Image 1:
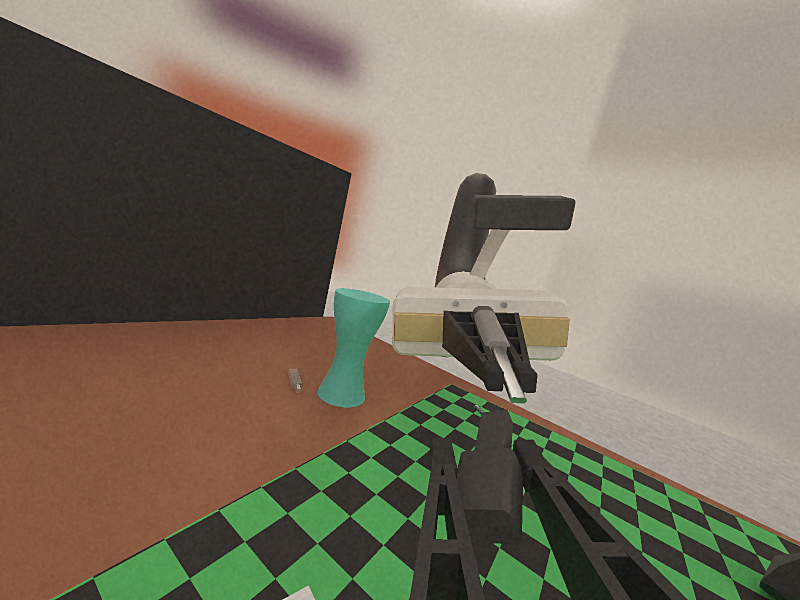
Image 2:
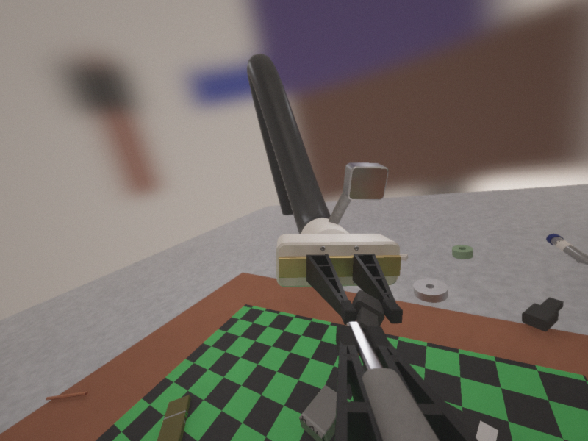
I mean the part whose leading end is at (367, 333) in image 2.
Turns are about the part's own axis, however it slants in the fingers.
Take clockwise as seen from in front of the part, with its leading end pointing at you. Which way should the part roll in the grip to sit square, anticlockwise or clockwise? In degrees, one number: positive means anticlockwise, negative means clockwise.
26
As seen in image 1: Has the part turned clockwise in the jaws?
no
